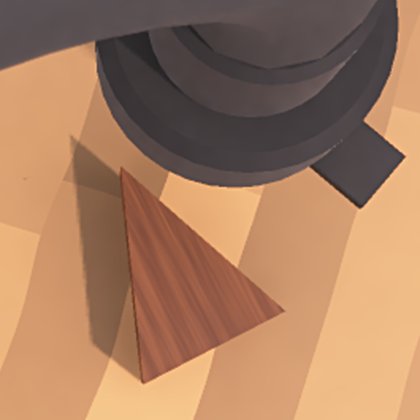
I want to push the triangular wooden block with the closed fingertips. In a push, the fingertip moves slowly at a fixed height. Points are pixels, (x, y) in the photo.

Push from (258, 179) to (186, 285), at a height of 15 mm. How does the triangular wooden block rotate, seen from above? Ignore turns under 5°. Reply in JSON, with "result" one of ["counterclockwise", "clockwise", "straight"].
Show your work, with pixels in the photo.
In the photo, it goes mostly down.
The center of mass is at (180, 288).
The push's line passes through the center of mass.
Pushing down, through the center of mass, slides it with almost no turn.
Answer: {"result": "straight"}
